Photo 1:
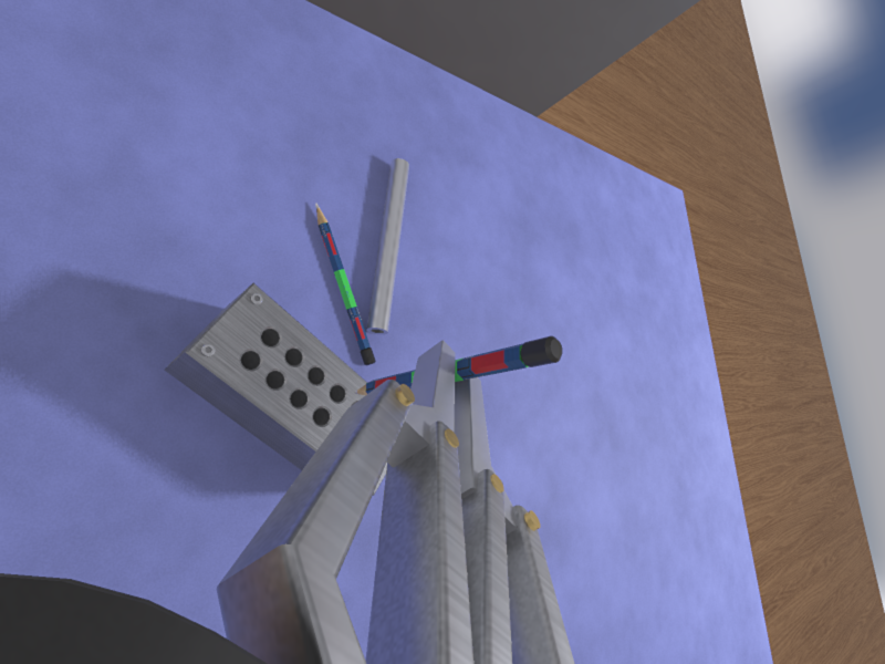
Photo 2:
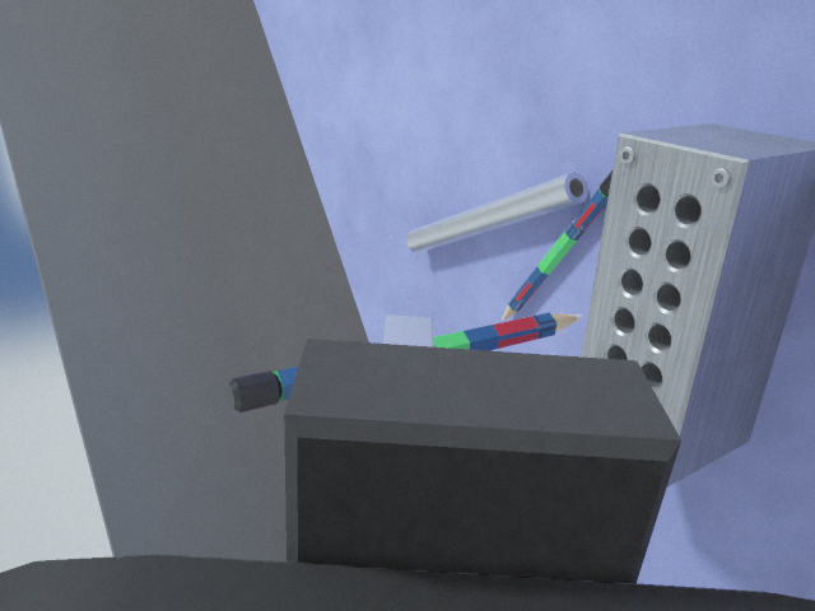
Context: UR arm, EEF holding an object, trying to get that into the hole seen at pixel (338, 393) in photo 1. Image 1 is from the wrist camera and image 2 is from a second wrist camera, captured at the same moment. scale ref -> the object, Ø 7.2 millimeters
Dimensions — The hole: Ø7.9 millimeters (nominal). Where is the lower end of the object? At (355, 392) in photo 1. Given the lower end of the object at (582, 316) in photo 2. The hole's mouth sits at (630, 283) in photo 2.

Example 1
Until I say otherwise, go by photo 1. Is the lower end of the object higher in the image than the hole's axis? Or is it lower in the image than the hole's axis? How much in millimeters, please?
lower, 1 mm
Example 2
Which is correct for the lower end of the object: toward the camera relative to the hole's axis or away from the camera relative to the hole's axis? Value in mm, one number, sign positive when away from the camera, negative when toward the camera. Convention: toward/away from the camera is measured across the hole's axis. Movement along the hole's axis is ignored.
-6
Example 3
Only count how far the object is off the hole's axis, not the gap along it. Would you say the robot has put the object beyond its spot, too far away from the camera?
No
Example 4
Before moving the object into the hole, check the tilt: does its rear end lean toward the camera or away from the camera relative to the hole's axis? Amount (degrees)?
away, 3°
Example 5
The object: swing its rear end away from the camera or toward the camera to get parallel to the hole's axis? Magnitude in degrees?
toward, 3°
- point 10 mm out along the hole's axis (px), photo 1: (348, 390)
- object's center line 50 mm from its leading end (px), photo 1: (433, 375)
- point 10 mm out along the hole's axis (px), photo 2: (608, 289)
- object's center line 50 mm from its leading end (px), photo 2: (434, 350)
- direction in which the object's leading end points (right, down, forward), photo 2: [0.84, -0.15, 0.52]
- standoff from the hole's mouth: 27 mm
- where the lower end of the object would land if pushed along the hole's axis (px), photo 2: (643, 297)
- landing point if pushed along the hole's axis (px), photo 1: (327, 399)
